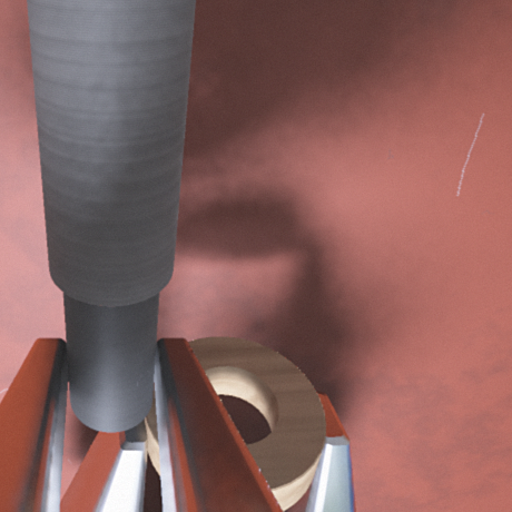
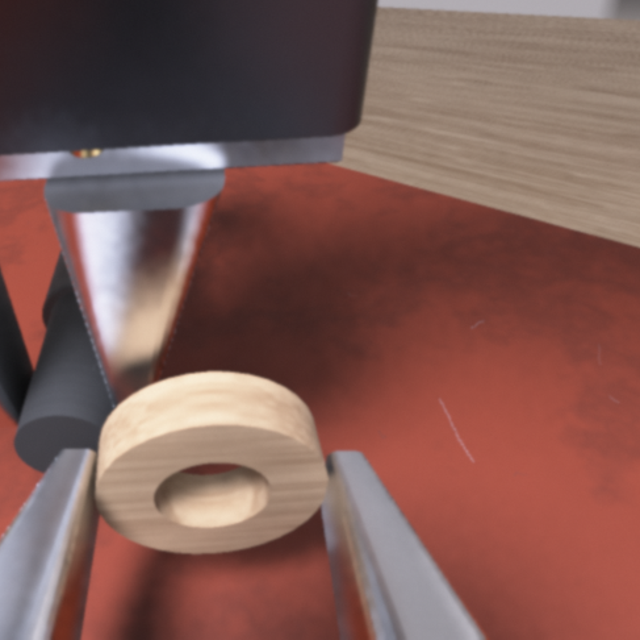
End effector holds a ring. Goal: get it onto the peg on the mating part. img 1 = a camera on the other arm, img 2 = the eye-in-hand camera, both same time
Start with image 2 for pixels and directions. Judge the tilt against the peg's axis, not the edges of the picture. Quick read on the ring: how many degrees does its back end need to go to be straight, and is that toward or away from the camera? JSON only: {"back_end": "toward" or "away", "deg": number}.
{"back_end": "toward", "deg": 2}

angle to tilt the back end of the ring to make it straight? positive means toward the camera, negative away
+2°

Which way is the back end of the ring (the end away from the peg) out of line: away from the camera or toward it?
Away from the camera

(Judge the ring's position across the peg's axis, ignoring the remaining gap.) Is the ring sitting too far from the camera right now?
No

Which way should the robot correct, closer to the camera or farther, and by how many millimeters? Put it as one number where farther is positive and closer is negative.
+6.5 mm

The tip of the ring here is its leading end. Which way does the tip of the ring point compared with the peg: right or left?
Left

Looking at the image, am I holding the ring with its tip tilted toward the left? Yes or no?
Yes

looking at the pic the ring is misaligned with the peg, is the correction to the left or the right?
to the left

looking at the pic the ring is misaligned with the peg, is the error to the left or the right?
to the right
